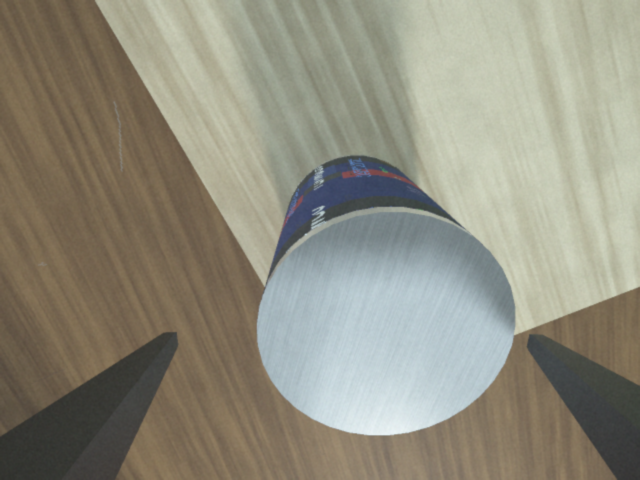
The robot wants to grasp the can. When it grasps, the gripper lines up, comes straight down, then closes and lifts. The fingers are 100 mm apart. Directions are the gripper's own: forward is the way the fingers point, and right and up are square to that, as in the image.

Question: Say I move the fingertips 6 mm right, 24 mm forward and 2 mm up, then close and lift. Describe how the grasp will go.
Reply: It's held firmly, and lifts cleanly.
